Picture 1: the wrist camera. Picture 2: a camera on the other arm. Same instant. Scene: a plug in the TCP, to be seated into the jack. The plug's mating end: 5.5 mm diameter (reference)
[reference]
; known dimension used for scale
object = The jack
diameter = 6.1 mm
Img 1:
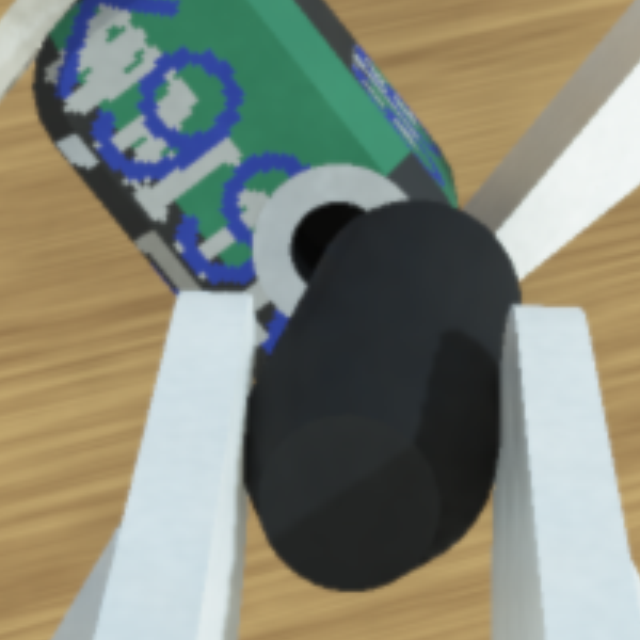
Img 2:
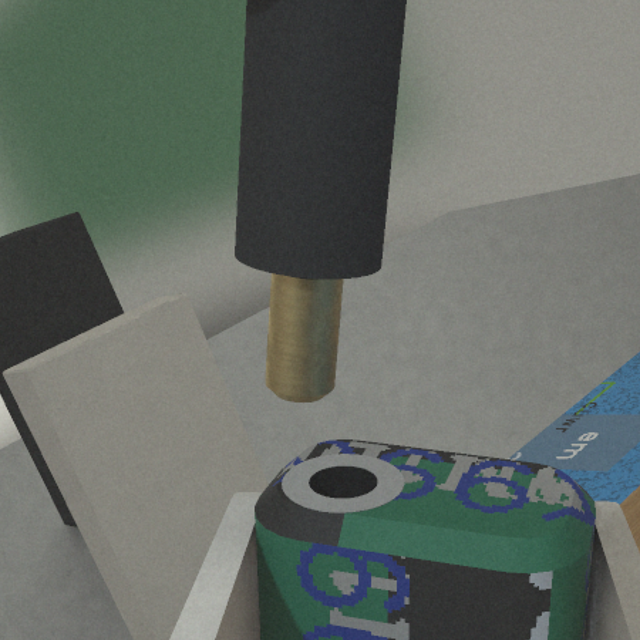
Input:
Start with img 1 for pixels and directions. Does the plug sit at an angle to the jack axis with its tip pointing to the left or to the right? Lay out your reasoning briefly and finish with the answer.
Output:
Tip at (432, 255)
30 mm back along its center line: (381, 407)
If it were straight, that would be at (444, 420)
The difference has a component of 63.5 px to the left
At about 22.24 px/mm, that's 63.5 / 22.24 = 2.9 mm
Its back end leans asin(2.9 / 30) = 6° that way, so its tip points to the right
Final answer: right
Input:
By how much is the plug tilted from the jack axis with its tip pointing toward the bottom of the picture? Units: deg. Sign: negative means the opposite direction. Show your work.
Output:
Tip at (432, 255)
30 mm back along its center line: (381, 407)
If it were straight, that would be at (444, 420)
The difference has a component of 12.5 px toward the top of the picture
At about 21.51 px/mm, that's 12.5 / 21.51 = 0.6 mm
Its back end leans asin(0.6 / 30) = 1° that way, so its tip points toward the bottom of the picture
Final answer: 1
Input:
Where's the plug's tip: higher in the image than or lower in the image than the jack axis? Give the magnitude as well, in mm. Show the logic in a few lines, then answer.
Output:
Tip at (432, 255), jack at (338, 248)
Gap along the axis ≈ 10.8 mm
Pushed straight in, it lands at (429, 212)
Its miss has a component of 36.2 px toward the top of the picture
Scale that way ≈ 15.7 px/mm
Offset = 36.2 / 15.7 = 2.3 mm
Final answer: 2.3 mm higher
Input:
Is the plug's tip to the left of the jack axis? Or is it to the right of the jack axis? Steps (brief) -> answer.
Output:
Tip at (432, 255), jack at (338, 248)
Gap along the axis ≈ 10.8 mm
Pushed straight in, it lands at (429, 212)
Its miss has a component of 91.2 px to the right
Scale that way ≈ 16.07 px/mm
Offset = 91.2 / 16.07 = 5.7 mm
Final answer: right
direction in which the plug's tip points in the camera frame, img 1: [0.08, -0.11, 0.99]
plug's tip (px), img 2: (299, 393)
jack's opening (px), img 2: (343, 482)
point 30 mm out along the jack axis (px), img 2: (339, 139)
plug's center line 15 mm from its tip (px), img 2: (312, 207)
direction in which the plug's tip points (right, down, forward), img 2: [-0.11, 0.94, 0.32]
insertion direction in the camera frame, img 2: [-0.02, 0.93, 0.37]
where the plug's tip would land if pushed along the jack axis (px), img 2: (302, 512)
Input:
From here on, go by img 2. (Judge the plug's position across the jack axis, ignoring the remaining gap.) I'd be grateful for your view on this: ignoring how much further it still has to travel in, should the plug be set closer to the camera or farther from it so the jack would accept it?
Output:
farther
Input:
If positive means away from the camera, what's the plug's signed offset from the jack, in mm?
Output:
-5.0 mm
